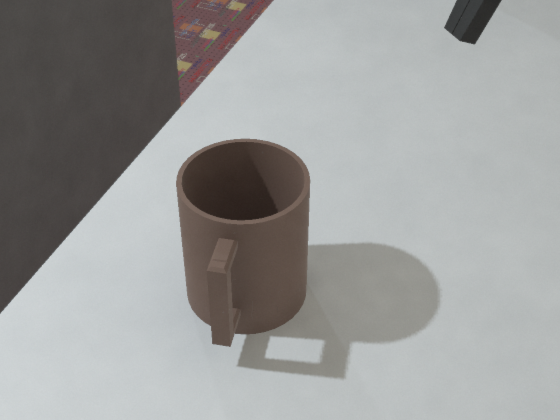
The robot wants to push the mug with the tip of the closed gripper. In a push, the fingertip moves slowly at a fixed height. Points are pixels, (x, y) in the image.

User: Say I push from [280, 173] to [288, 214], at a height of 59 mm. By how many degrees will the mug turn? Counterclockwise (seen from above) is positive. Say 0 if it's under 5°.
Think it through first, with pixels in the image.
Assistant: In the image, it goes mostly down.
The center of mass is at [243, 251]. Projected to the push's height, it's at [242, 233].
The push's line passes right of the center of mass.
Pushing down, right of the center of mass, turns it clockwise.
Answer: -23
